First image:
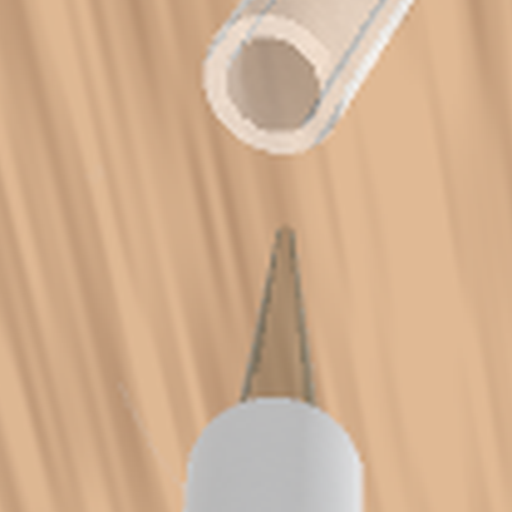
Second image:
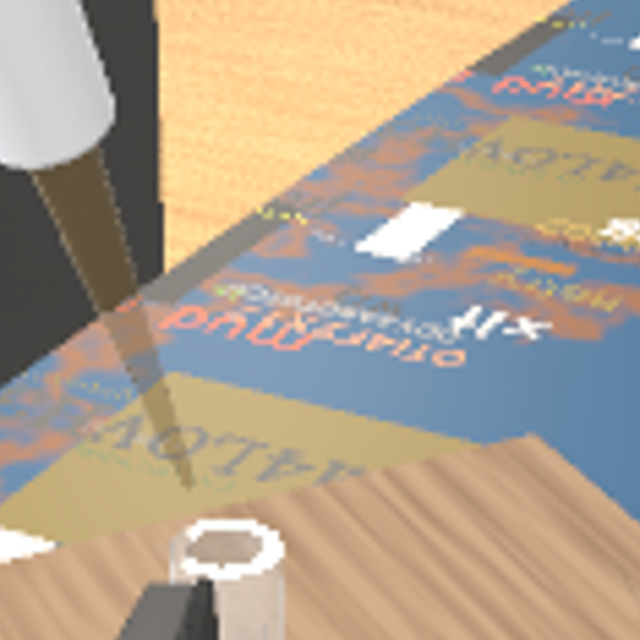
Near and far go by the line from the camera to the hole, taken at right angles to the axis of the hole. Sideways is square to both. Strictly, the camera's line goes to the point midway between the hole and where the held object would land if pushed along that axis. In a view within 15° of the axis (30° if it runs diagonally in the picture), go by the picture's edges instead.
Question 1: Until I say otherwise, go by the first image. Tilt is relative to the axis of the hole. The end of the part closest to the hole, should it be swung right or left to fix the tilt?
It should be swung right.
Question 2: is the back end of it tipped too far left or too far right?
right
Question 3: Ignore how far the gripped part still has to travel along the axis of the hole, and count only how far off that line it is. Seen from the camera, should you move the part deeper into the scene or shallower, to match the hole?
Shallower
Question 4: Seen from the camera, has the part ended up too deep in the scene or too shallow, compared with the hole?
Too deep
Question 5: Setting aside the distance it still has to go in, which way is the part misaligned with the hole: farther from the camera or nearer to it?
Farther
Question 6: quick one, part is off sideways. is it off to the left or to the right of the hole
to the right
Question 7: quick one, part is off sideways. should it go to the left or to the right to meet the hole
to the left
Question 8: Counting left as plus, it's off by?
-7.3 mm
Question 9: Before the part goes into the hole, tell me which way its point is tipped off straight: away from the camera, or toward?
Away
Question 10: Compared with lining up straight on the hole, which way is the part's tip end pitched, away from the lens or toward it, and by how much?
Away from the lens, 15°
